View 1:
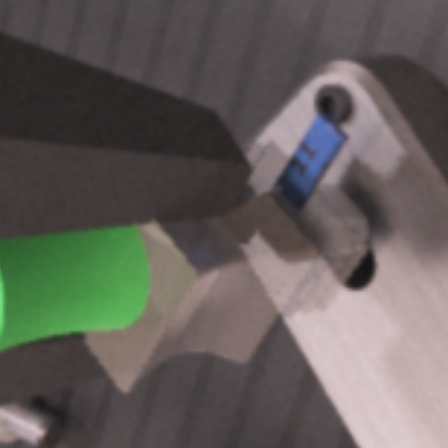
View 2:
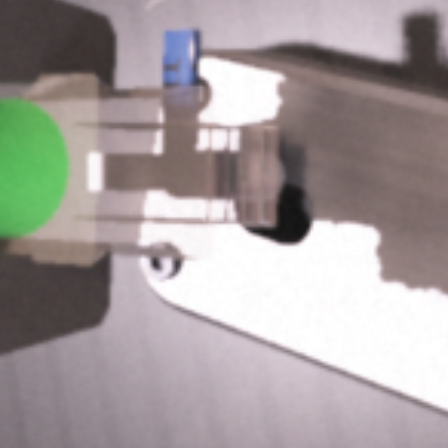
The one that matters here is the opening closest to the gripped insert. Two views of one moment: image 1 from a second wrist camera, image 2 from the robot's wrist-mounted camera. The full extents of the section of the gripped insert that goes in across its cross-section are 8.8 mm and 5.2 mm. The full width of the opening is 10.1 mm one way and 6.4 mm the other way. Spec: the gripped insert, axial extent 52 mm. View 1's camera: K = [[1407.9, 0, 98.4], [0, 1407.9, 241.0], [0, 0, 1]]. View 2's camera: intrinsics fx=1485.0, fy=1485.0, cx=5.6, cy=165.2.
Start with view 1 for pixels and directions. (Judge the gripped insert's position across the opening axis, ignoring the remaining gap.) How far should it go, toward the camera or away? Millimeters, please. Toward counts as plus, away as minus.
-2.2 mm

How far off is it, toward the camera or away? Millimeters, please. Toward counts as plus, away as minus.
+2.2 mm

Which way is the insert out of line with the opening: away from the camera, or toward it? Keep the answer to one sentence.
It is out of line toward the camera.

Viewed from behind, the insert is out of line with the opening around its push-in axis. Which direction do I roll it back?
Clockwise

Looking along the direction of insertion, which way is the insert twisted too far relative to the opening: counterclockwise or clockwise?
counterclockwise

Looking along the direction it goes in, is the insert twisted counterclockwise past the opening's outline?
Yes.

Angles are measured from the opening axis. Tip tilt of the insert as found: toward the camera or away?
As found, the tip is tilted 2° away from the camera.

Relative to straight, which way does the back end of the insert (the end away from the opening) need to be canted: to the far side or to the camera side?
Far side

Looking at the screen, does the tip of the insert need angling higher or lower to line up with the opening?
Higher

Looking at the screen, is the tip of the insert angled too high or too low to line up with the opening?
Too low

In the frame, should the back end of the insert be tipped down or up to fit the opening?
down

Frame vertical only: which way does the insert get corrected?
Toward the bottom
